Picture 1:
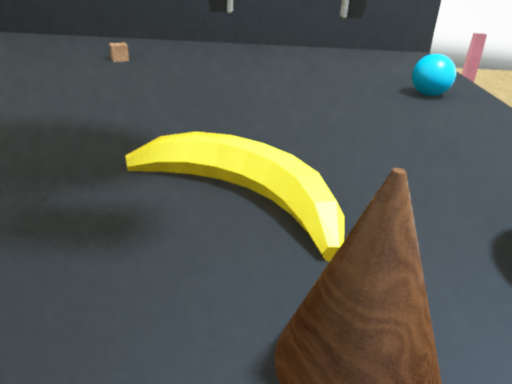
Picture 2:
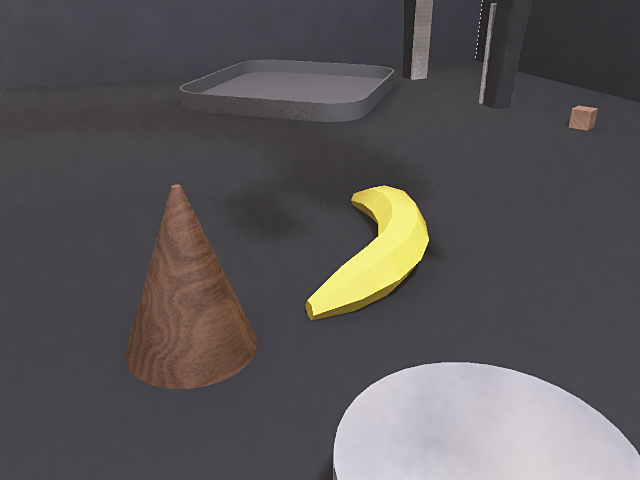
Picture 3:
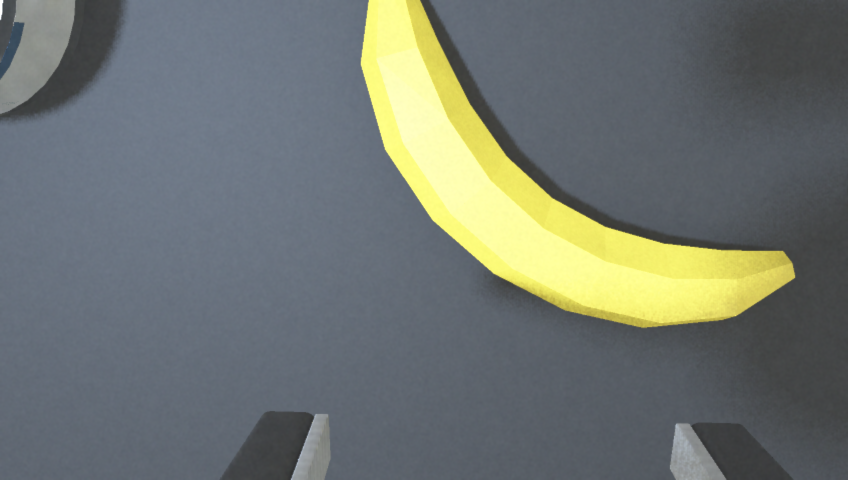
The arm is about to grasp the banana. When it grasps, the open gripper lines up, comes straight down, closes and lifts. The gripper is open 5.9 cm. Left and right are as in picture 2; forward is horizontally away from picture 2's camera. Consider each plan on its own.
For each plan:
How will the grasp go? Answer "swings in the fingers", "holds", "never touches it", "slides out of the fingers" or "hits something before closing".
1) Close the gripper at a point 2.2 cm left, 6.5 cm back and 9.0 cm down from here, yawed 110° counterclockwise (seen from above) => never touches it
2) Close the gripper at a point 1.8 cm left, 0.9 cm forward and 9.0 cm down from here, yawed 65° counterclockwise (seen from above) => holds
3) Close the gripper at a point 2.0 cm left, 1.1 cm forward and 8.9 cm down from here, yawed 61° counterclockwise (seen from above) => holds
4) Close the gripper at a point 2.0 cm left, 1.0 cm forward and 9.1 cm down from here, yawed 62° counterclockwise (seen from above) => holds
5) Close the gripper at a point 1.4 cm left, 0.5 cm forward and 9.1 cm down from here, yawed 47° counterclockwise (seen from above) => holds
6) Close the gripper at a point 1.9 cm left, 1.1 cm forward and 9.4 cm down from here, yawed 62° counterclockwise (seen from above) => holds
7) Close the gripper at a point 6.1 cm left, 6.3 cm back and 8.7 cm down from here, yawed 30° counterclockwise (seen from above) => slides out of the fingers
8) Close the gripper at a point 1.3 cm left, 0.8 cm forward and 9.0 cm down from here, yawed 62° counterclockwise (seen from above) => holds
